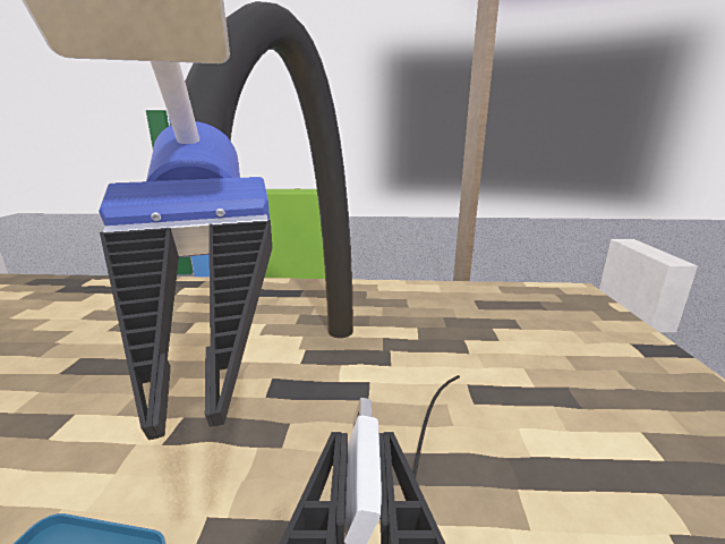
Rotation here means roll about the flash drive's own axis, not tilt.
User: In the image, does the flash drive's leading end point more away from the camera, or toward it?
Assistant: Away
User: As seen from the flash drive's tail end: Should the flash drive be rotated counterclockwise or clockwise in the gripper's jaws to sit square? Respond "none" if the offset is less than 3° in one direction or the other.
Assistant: Counterclockwise
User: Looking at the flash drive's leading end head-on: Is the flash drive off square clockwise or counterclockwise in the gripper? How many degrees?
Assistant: 16° counterclockwise
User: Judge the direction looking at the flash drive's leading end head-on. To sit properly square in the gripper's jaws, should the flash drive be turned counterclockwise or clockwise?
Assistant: Clockwise
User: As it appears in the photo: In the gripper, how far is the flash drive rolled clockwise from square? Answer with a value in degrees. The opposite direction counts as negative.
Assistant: 16
